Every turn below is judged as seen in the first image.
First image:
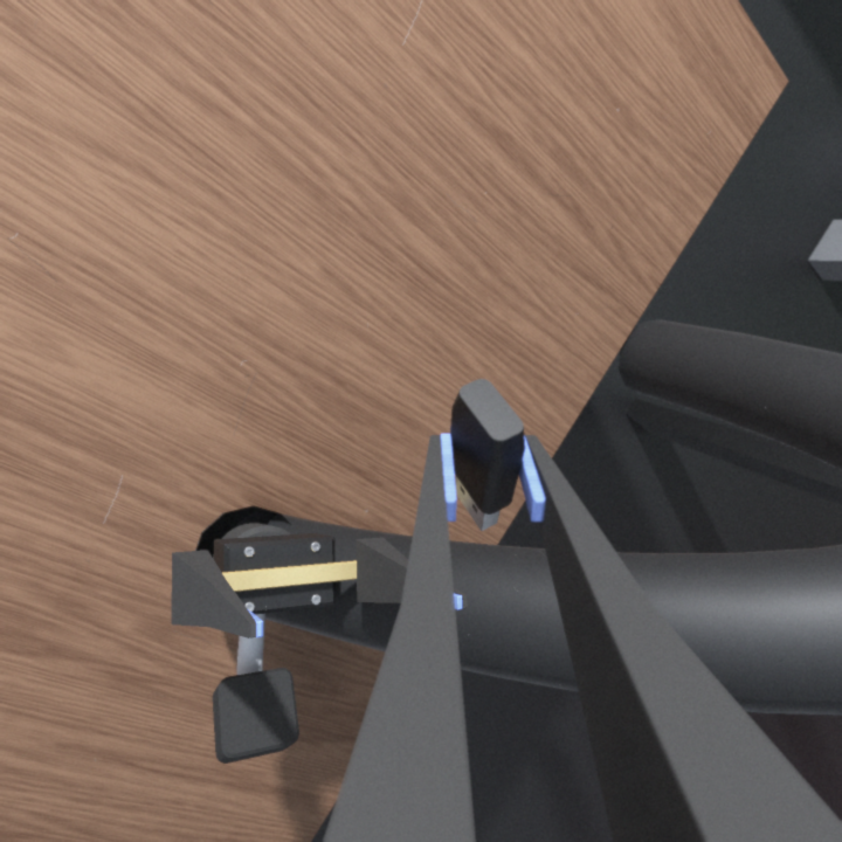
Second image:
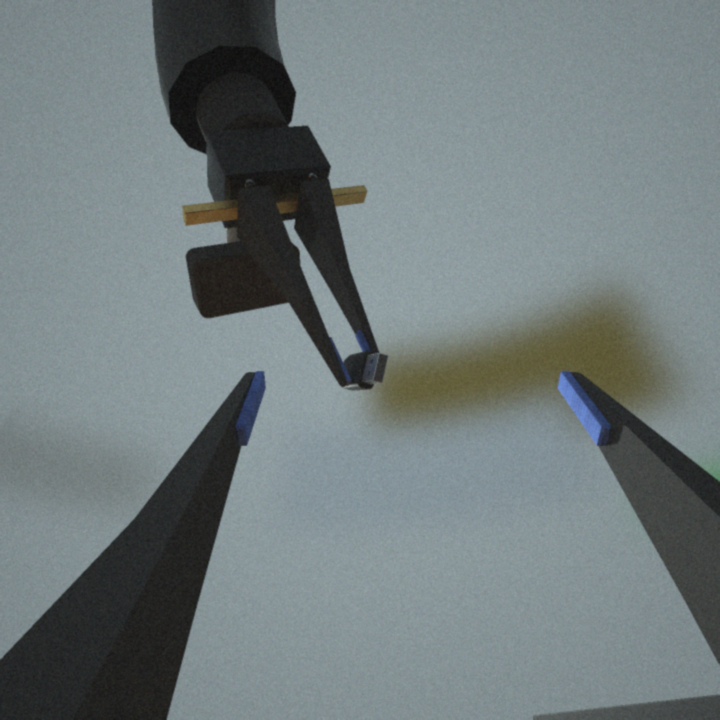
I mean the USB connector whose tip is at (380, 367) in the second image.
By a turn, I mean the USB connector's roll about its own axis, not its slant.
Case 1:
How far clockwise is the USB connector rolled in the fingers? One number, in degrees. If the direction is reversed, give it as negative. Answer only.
-29.3
